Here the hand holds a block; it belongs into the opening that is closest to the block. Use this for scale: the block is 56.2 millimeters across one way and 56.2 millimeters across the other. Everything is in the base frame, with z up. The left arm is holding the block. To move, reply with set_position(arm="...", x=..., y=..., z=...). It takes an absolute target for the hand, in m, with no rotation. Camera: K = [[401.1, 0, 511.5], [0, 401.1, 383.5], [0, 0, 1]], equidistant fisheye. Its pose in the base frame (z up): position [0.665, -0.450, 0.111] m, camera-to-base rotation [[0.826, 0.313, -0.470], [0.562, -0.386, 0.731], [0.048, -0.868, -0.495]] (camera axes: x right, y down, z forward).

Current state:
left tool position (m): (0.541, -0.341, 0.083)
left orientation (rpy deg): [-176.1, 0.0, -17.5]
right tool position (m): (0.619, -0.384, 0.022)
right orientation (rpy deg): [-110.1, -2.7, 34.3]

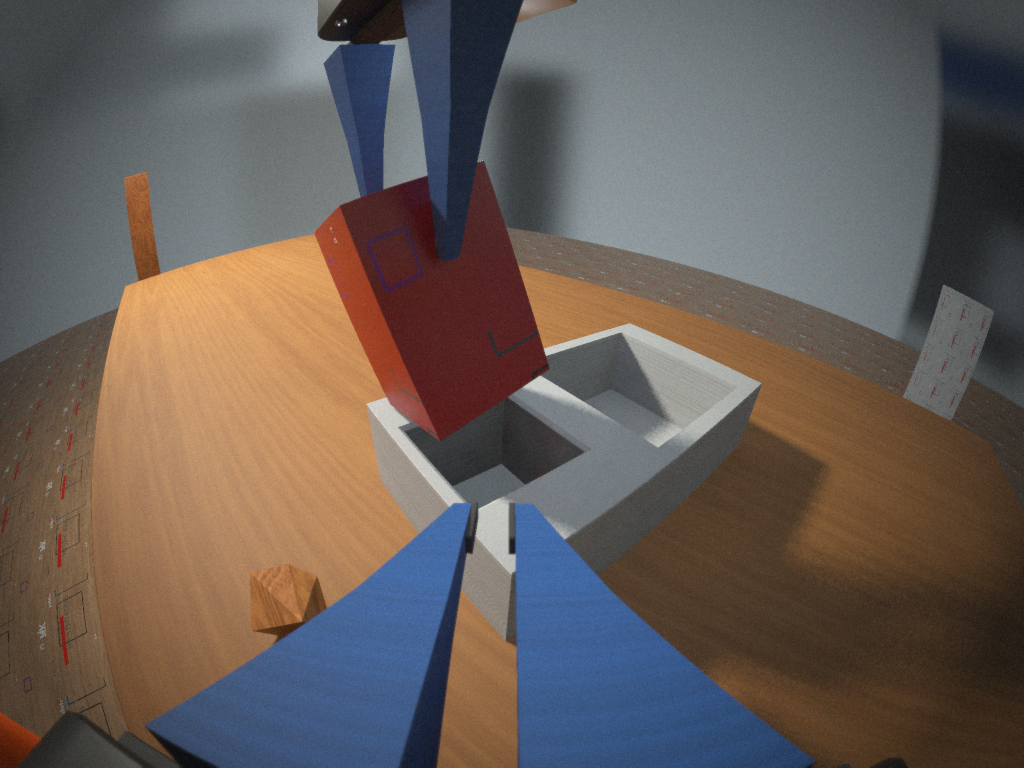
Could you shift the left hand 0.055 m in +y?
set_position(arm="left", x=0.541, y=-0.286, z=0.083)
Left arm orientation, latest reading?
[-176.1, 0.0, -17.5]
